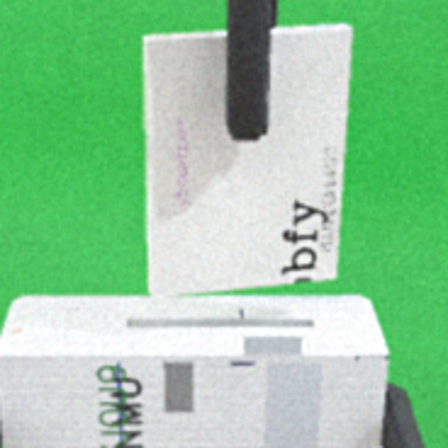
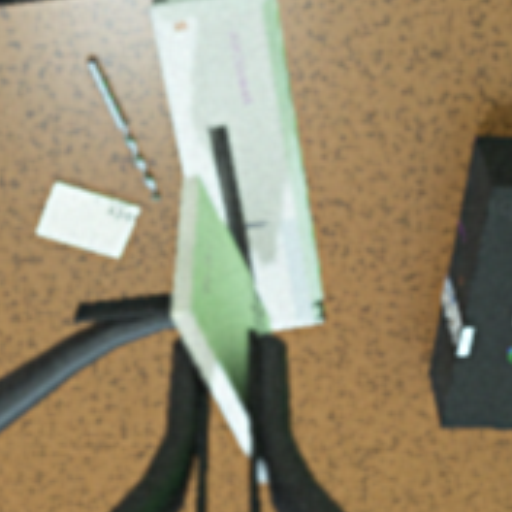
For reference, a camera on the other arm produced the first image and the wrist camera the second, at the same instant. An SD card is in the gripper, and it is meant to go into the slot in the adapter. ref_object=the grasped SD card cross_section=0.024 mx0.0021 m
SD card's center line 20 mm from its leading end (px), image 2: (228, 337)
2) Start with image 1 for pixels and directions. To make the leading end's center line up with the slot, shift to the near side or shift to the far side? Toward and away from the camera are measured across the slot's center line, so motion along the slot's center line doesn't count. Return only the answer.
far side
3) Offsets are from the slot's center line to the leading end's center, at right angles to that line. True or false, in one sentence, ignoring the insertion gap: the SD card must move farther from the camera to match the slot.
True, it must move farther from the camera.
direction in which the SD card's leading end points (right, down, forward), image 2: [0.01, -0.46, 0.89]
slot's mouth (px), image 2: (232, 208)
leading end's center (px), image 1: (243, 285)
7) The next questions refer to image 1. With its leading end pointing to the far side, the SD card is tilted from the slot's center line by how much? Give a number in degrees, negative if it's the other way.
0.0
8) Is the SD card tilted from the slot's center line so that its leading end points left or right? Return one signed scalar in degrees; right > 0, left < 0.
0.0
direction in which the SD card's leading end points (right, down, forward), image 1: [0.01, 0.90, 0.44]
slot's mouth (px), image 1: (220, 323)
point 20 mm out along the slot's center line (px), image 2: (232, 288)
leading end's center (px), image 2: (229, 250)
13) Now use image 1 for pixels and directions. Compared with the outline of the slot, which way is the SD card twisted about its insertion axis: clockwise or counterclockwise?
It's twisted counterclockwise.
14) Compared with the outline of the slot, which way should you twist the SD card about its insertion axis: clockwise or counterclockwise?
Twist it clockwise.
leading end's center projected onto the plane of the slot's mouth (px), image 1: (242, 326)
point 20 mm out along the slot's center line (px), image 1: (221, 178)
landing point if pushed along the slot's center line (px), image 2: (229, 227)
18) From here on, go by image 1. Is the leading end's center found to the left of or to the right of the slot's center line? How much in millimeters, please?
2.9 mm right
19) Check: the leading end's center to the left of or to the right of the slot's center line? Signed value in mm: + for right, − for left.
2.9
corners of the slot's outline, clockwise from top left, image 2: (206, 127), (227, 124), (257, 284), (238, 287)
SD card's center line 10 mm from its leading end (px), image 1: (244, 212)
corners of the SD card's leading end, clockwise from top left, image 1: (148, 291), (329, 272), (335, 279), (152, 299)
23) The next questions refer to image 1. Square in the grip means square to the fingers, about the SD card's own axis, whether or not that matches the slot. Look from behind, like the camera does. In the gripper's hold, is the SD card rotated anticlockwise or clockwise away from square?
It's rotated anticlockwise by 24.0 degrees.
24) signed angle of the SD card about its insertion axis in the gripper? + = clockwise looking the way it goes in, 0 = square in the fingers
-24.0°
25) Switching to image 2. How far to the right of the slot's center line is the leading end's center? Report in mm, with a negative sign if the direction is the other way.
-0.5
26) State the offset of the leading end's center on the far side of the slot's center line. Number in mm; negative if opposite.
3.0
